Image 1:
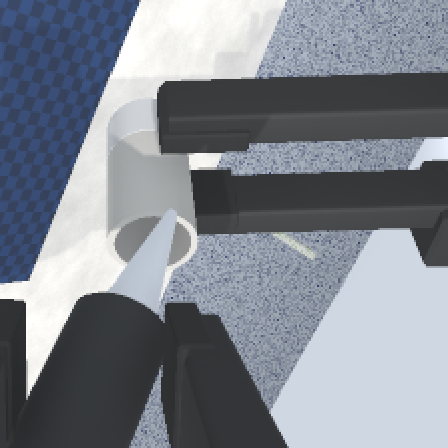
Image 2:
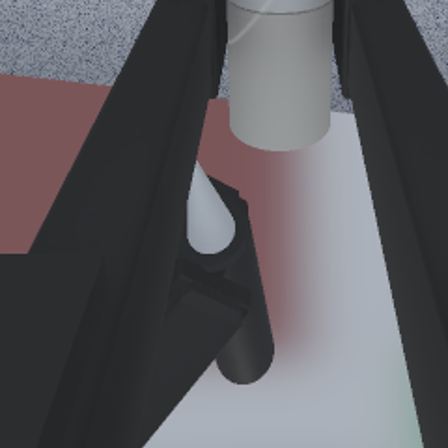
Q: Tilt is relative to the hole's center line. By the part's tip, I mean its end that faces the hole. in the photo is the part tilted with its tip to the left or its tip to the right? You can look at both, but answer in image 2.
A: left
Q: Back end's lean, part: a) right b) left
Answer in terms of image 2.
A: a
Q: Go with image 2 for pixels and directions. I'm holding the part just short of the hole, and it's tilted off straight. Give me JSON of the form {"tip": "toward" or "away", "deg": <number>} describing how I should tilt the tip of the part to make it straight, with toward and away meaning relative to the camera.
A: {"tip": "away", "deg": 22}
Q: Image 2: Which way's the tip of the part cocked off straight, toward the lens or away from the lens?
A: Toward
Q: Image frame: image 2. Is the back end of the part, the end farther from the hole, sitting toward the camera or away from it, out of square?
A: Away from it
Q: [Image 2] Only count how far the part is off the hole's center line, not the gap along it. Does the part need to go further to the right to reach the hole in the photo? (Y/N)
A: Y
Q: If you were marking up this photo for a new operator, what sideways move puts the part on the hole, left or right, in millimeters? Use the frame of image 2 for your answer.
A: Right, 17.2 mm
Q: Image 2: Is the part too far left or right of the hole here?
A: left
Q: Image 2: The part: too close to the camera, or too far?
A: Too close
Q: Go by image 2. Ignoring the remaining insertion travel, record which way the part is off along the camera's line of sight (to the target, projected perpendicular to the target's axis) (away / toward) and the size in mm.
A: Toward, 2.1 mm
